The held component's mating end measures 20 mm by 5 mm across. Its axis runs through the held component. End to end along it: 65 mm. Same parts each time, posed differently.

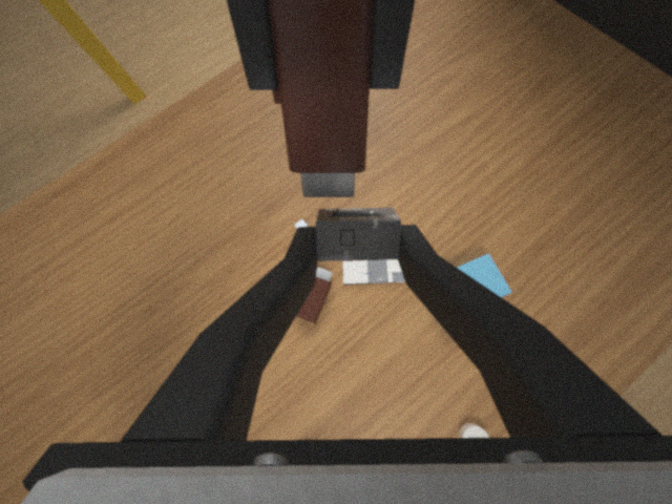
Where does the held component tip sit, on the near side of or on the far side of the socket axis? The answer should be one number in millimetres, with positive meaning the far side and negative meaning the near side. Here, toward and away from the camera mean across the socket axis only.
4.0

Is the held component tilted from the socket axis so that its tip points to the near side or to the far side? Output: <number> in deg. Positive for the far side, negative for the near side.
17

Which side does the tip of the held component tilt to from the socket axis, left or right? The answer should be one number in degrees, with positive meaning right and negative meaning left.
0

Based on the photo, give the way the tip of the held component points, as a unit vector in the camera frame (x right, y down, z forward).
[0.02, 0.75, 0.66]

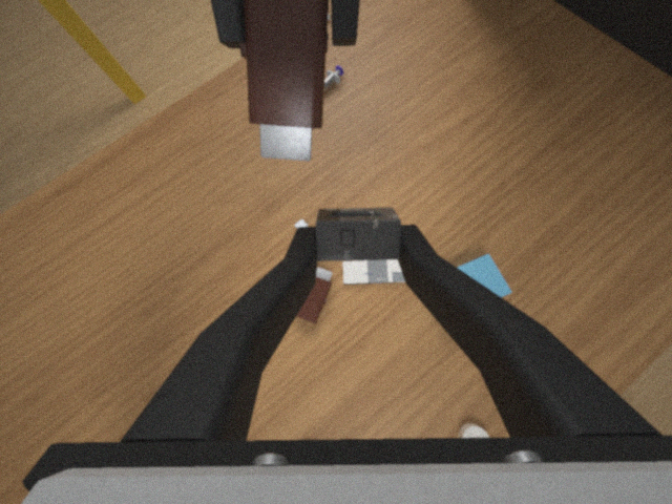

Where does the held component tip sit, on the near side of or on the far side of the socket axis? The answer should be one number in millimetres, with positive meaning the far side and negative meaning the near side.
15.7

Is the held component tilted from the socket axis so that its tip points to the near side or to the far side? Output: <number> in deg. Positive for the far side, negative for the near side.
1

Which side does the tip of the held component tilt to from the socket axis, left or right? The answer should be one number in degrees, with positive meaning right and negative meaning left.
-5

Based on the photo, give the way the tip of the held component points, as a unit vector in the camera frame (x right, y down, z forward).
[-0.07, 0.91, 0.42]

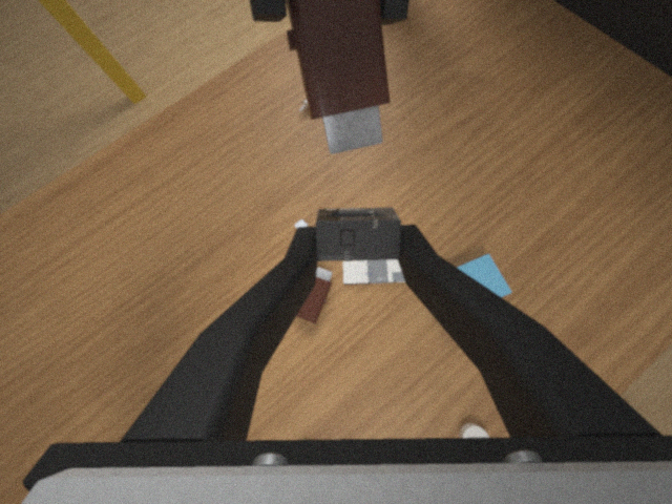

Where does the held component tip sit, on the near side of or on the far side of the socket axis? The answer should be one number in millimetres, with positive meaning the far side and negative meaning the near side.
3.4

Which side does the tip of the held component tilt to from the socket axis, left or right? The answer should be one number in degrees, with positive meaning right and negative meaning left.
10

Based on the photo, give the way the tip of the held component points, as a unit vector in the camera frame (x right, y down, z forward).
[0.19, 0.90, 0.40]

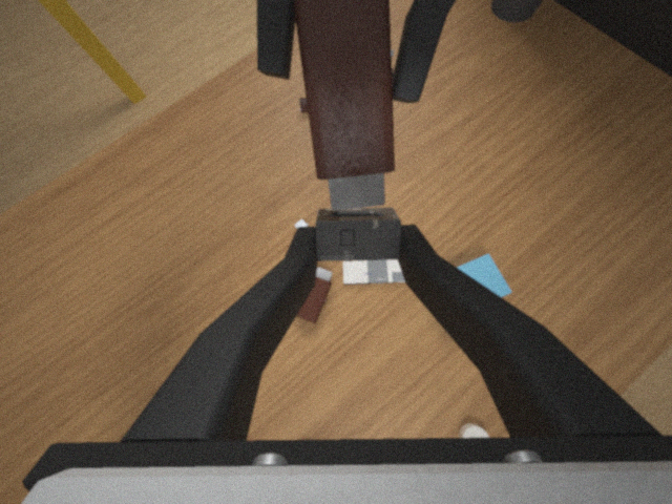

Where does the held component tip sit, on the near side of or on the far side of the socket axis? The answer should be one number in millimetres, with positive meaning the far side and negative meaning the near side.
-2.7

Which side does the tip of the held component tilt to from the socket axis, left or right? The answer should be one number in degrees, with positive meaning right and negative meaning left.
5

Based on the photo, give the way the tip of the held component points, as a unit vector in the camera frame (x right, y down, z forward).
[0.11, 0.91, 0.40]

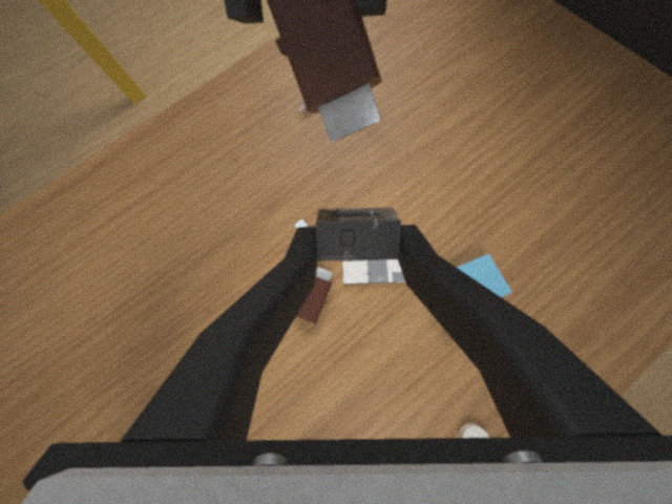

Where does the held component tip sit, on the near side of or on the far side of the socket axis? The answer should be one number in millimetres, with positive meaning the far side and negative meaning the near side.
6.2

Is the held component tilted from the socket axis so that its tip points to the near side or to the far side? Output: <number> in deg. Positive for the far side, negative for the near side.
-9

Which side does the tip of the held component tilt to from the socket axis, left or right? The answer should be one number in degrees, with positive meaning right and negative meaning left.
20

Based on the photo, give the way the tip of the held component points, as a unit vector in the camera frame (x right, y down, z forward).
[0.35, 0.91, 0.23]
